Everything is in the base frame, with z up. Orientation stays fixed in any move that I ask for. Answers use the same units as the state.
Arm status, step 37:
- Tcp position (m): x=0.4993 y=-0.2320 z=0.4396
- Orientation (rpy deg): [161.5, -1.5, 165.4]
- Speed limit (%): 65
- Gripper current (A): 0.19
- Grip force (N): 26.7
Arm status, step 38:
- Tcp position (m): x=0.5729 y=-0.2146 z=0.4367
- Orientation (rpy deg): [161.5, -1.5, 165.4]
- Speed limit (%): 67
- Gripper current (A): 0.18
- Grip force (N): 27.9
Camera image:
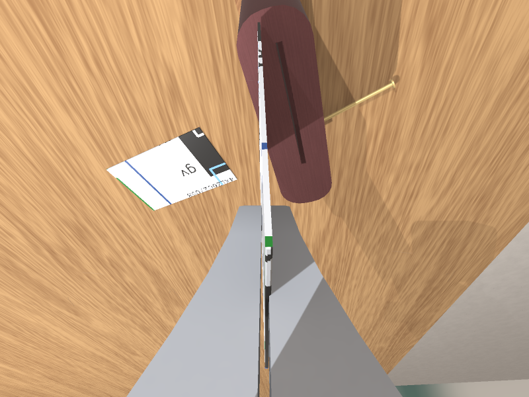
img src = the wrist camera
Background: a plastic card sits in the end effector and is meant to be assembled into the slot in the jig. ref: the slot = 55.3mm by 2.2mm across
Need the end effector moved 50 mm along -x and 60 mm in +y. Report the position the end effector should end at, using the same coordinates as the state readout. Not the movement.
x=0.5229 y=-0.1546 z=0.4367
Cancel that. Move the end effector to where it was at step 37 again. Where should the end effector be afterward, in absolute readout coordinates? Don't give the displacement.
x=0.4993 y=-0.2320 z=0.4396
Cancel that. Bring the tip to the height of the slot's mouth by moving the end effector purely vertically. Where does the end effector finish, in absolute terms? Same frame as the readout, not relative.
x=0.5729 y=-0.2146 z=0.4353
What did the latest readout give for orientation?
[161.5, -1.5, 165.4]
